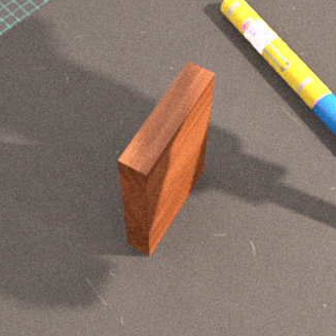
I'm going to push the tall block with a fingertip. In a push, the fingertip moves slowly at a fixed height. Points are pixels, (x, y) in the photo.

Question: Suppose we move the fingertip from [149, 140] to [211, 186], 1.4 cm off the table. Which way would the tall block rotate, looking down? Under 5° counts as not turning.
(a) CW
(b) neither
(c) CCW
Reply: a
